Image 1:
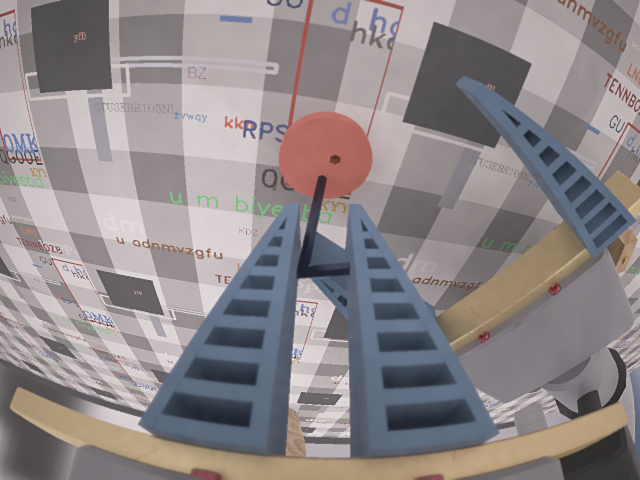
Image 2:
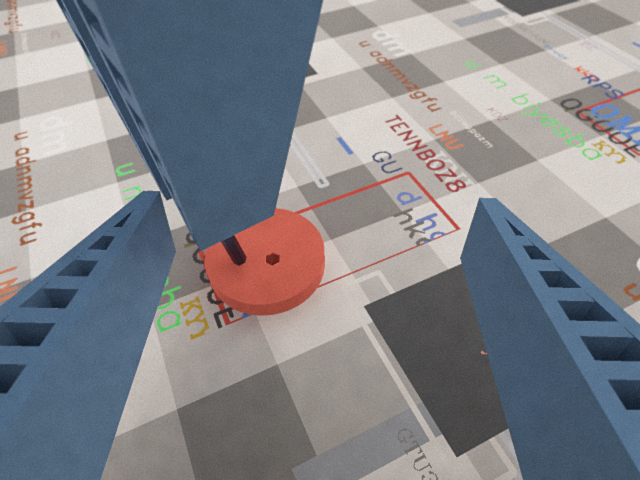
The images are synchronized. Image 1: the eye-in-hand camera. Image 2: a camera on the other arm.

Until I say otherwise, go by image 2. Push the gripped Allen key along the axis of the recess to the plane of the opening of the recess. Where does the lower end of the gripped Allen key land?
[240, 261]

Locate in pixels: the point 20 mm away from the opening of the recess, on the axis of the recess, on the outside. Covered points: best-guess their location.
[264, 210]

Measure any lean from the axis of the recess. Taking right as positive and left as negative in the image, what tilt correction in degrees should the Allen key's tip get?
-10°

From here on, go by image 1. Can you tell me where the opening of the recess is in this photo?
[335, 159]

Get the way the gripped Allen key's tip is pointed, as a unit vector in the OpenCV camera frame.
[0.14, -0.77, 0.62]

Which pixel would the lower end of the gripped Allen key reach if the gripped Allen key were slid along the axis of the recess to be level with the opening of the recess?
[322, 177]

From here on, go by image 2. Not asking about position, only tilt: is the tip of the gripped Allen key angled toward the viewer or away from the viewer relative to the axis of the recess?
toward

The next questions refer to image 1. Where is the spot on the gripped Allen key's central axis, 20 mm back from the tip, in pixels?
[313, 217]

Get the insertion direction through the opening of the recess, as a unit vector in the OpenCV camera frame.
[0.00, -0.68, 0.73]

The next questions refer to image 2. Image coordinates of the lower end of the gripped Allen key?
[240, 260]

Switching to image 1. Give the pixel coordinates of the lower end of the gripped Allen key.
[322, 178]

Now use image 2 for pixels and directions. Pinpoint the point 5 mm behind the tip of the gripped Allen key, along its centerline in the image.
[234, 249]

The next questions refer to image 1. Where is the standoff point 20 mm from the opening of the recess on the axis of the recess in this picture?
[337, 191]

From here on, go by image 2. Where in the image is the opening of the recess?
[272, 258]
